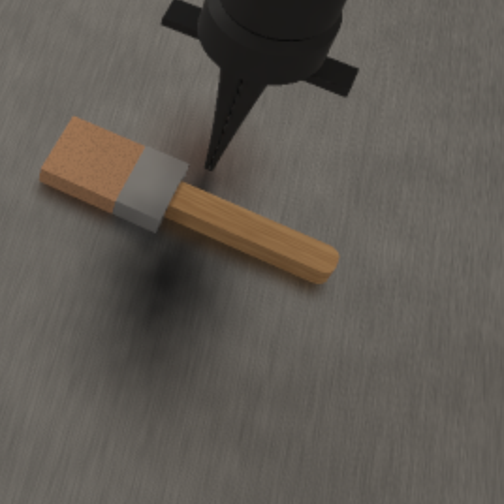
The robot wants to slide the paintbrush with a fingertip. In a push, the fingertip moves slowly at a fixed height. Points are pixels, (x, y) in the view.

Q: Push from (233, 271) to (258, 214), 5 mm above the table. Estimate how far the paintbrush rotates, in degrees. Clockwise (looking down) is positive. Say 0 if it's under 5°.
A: -18

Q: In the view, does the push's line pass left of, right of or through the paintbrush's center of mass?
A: Right of it
